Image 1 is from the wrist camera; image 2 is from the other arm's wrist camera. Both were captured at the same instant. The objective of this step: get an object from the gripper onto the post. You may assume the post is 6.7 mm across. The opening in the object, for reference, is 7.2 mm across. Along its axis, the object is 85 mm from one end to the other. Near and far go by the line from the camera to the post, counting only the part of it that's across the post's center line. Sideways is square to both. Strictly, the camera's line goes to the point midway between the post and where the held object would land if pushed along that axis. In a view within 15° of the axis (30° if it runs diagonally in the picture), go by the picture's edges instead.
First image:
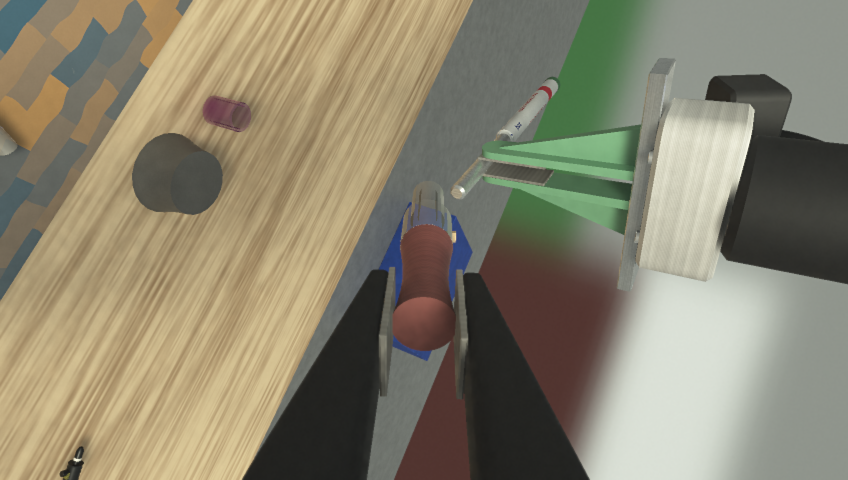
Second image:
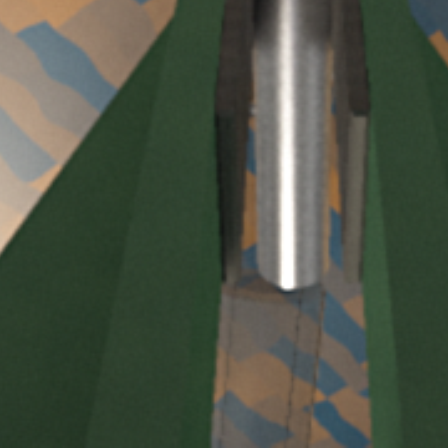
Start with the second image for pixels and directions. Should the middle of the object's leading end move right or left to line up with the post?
Right

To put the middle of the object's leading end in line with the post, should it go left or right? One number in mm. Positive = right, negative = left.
2.5

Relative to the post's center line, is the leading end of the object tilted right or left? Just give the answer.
Right

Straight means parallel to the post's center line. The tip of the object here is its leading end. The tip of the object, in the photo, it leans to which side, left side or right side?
right

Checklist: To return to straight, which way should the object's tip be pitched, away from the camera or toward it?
The tip should be pitched 26° toward the camera.

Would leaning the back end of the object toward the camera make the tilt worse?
Yes

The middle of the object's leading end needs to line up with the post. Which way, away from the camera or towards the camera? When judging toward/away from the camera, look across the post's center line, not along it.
Towards

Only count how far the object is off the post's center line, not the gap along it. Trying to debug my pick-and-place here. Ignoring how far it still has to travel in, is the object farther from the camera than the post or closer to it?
Farther
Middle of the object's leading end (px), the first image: [428, 194]
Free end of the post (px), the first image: [456, 193]
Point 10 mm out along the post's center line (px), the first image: [446, 205]
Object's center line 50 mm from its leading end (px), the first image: [426, 257]
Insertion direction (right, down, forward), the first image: [0.44, -0.52, 0.73]
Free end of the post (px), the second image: [293, 272]
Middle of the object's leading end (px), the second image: [268, 284]
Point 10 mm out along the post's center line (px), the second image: [293, 344]
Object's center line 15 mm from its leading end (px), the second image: [256, 412]
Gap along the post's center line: 9.0 mm
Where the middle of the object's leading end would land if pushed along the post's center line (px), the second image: [267, 218]
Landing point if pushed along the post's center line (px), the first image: [438, 184]

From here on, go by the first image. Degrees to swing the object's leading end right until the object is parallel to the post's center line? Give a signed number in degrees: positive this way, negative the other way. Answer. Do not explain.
16
